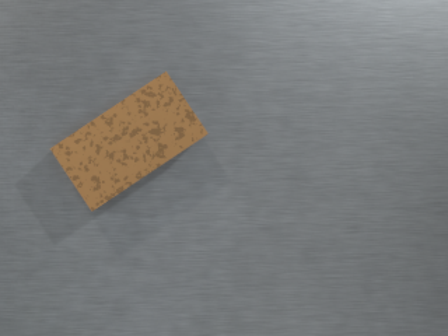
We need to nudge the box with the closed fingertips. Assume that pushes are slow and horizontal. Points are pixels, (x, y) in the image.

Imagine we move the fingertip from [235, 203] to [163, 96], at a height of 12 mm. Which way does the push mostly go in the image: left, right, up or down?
up

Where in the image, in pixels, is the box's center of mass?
[128, 141]

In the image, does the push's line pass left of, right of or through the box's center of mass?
Right of it

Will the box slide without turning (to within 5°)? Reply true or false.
false
